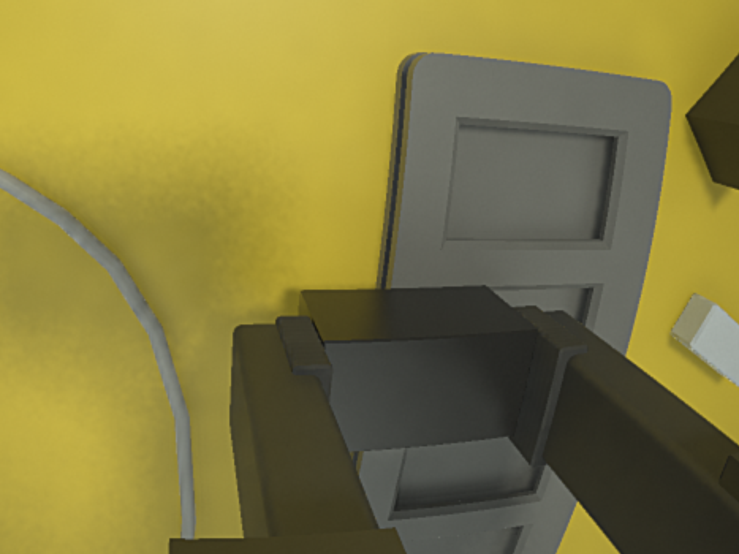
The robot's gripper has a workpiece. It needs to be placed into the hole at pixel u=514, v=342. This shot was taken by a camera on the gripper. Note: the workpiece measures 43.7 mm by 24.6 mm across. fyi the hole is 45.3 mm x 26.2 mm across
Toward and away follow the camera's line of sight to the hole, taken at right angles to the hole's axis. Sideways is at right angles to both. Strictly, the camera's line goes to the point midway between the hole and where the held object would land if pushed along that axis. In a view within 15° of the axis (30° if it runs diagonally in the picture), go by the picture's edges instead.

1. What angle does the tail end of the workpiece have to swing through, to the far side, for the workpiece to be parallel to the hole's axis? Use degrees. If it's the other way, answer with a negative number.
0

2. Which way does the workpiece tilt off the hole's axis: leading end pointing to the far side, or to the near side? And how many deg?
0°

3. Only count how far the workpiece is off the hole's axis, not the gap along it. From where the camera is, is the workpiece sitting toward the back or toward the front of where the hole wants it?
front

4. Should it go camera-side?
No.

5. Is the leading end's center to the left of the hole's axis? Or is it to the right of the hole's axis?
left

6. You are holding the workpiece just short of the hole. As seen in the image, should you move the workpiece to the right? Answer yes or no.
Yes

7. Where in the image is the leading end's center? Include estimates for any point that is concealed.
(390, 338)

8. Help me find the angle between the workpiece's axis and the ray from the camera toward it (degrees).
31°

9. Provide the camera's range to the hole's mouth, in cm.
16.6 cm

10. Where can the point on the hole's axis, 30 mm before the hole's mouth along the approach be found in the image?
(576, 400)

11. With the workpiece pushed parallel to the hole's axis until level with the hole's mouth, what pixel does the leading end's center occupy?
(388, 335)

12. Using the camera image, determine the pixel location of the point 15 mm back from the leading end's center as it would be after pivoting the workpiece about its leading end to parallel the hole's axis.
(411, 368)
